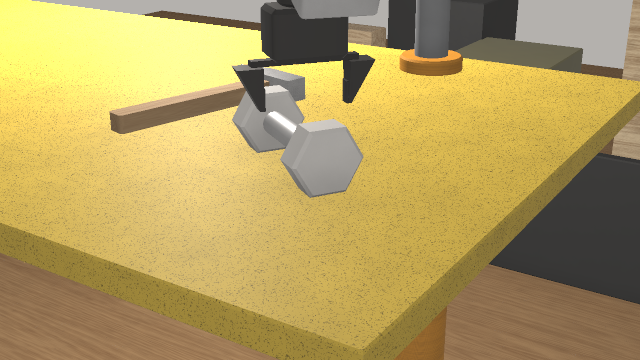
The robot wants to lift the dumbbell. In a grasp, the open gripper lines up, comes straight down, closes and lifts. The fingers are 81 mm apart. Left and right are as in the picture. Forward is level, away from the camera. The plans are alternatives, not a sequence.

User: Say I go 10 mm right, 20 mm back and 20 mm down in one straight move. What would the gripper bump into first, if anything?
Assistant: Nothing

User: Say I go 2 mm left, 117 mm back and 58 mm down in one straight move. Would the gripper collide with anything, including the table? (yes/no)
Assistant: yes

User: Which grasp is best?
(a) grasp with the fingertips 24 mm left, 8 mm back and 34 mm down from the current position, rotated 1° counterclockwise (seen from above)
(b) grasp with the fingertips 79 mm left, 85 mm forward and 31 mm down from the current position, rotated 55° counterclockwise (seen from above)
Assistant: (a)
